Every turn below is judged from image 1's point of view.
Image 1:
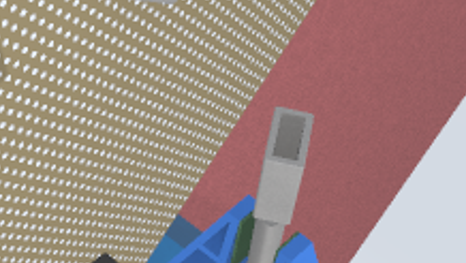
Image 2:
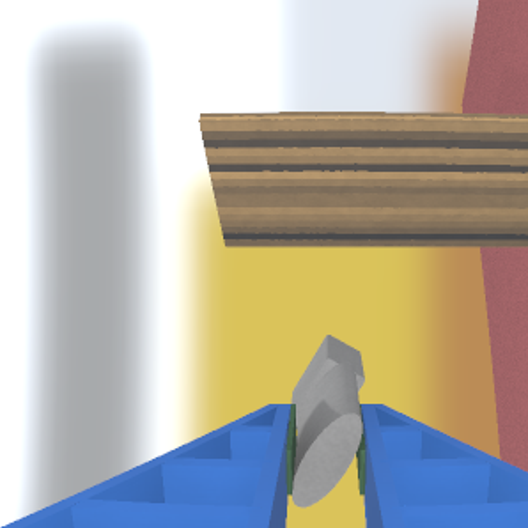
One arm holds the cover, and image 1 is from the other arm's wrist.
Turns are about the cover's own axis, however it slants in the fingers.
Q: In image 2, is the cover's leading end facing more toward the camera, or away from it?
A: Away
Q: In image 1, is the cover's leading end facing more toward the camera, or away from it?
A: Toward
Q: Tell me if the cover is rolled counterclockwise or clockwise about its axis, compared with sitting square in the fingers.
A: Counterclockwise
